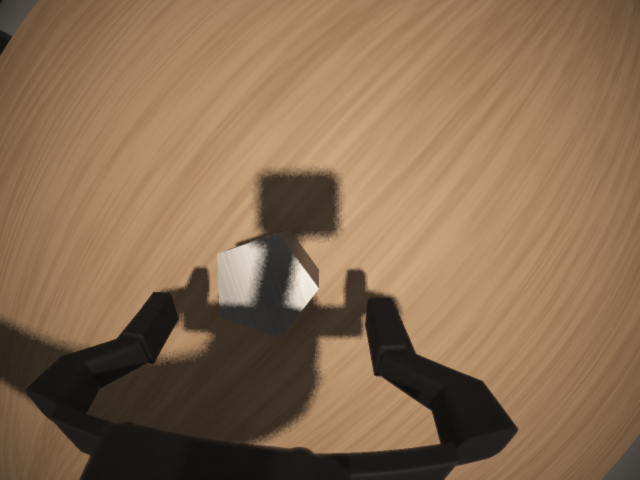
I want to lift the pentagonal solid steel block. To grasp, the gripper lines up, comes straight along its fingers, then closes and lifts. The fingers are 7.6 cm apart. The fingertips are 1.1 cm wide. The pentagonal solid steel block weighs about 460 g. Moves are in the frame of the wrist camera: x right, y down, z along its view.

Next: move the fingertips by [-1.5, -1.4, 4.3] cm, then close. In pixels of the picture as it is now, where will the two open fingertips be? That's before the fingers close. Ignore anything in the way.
[184, 263] and [324, 265]

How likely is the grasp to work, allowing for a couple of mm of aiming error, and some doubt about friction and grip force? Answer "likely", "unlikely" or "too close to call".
likely

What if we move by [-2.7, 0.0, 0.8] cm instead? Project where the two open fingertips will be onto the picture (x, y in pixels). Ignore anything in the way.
[133, 298] and [295, 307]
